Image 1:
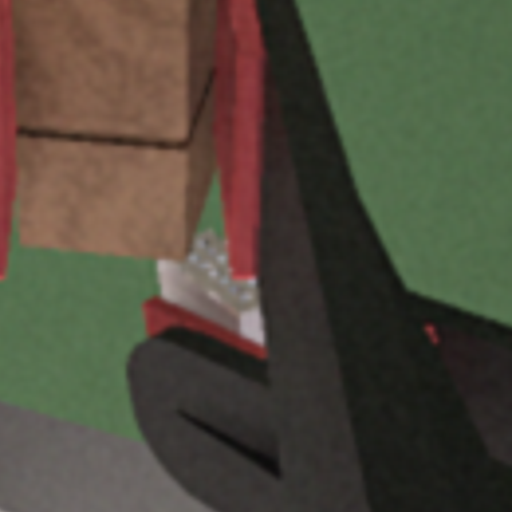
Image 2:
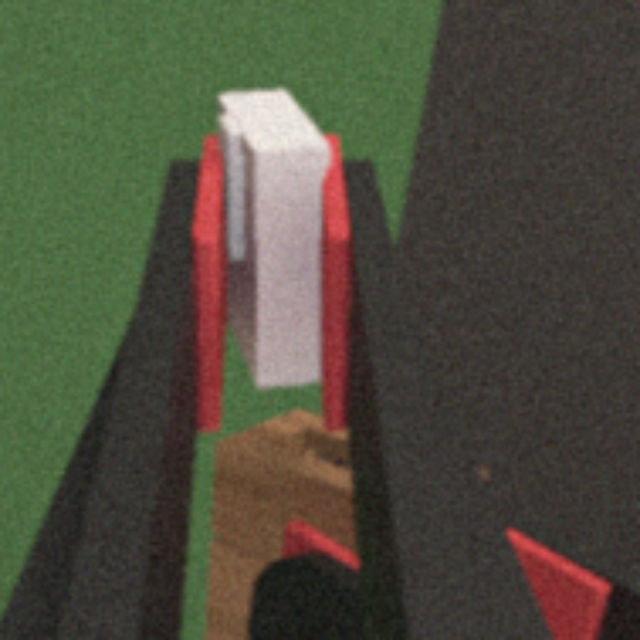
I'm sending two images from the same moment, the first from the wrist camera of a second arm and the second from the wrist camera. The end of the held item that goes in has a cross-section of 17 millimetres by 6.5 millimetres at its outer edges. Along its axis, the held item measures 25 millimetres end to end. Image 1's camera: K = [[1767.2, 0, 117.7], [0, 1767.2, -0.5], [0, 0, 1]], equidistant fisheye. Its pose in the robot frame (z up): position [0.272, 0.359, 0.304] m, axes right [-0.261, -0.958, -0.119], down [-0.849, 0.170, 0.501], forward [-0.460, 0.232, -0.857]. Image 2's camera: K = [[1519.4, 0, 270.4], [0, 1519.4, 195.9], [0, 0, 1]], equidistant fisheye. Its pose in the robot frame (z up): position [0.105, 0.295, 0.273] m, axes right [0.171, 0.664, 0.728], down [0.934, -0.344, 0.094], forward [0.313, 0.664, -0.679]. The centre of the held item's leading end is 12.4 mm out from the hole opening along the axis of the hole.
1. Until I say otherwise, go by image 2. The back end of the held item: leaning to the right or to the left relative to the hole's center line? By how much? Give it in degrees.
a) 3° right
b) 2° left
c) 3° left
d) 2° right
c
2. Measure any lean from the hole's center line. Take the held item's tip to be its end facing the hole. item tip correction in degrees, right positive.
-3
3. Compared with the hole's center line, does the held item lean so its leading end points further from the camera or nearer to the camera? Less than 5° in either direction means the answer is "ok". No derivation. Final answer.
further
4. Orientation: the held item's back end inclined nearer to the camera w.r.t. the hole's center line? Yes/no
yes
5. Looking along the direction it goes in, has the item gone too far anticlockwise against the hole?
No
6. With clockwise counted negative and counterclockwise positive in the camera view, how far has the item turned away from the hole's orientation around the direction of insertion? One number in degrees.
-39°
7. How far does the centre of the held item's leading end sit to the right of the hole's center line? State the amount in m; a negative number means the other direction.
-0.009
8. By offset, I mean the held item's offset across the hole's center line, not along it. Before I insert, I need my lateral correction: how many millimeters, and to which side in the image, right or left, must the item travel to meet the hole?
9 mm, right
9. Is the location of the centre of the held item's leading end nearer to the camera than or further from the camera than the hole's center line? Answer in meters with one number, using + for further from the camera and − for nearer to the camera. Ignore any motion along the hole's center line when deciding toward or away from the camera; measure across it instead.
-0.003
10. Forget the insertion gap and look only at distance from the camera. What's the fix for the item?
Move it away from the camera.
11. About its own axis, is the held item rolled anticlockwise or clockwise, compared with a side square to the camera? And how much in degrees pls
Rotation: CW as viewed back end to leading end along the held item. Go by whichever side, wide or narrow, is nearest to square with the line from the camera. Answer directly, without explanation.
12° anticlockwise
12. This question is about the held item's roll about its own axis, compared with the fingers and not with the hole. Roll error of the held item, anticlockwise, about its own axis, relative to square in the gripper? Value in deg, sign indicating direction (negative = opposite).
+12
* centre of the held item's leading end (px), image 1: (224, 269)
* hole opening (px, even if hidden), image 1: (131, 181)
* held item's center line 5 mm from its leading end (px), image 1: (230, 313)
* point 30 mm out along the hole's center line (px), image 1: (135, 436)
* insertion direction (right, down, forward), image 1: [-0.02, -0.91, -0.41]
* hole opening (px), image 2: (350, 456)
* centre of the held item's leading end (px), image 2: (271, 349)
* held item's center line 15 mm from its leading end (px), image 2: (271, 212)
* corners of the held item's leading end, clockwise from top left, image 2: (224, 317), (283, 312), (322, 383), (257, 389)
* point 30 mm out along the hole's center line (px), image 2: (373, 181)
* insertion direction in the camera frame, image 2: [-0.06, 0.97, 0.22]
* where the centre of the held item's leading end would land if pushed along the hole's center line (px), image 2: (263, 460)
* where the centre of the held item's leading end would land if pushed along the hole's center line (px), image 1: (225, 159)
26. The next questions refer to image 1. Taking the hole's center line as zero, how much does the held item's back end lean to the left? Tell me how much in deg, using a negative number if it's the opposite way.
-8
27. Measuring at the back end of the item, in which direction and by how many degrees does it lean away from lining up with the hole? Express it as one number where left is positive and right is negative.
-8°
